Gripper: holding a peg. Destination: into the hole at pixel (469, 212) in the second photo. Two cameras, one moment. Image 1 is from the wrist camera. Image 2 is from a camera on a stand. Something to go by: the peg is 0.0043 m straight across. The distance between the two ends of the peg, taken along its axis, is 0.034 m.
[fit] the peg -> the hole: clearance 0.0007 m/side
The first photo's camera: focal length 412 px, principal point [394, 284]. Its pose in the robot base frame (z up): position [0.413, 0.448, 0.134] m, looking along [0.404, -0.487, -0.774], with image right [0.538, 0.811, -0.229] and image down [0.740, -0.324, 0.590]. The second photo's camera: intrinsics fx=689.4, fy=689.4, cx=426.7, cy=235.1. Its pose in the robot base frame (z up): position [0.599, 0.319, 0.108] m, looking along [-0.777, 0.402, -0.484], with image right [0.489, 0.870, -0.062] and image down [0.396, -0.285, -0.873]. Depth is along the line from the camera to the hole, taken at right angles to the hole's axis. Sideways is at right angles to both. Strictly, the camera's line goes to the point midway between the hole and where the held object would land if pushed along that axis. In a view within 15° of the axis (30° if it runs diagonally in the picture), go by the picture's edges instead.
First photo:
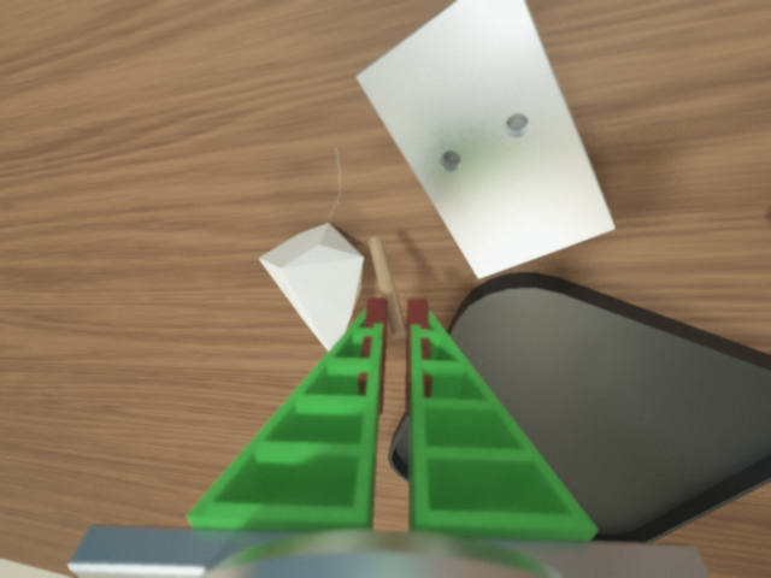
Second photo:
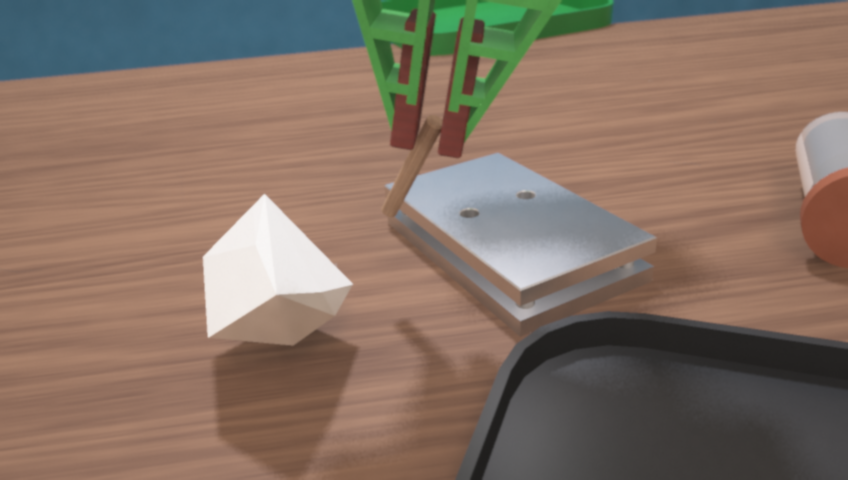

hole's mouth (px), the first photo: [450, 161]
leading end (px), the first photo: [375, 239]
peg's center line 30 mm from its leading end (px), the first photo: [397, 323]
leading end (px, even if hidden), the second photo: [388, 211]
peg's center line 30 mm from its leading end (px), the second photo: [429, 133]
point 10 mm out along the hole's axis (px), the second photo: [468, 182]
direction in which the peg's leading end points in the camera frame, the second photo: [-0.35, 0.57, 0.74]
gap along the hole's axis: 12.5 mm
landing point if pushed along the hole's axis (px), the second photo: [392, 252]
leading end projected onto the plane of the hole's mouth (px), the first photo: [384, 221]
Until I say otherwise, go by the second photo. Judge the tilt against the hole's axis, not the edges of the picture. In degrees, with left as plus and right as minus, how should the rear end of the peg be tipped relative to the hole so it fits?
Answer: +23°
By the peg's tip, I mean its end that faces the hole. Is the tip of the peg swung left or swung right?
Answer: It's swung left.
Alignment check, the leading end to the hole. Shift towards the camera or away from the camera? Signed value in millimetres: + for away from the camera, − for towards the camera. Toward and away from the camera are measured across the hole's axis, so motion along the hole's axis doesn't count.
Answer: +20.3
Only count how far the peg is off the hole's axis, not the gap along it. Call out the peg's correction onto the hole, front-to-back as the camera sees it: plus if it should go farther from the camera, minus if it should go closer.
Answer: +20.3 mm
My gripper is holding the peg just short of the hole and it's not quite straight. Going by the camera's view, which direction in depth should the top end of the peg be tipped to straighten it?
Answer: Away from the camera
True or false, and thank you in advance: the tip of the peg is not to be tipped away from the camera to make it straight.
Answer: True
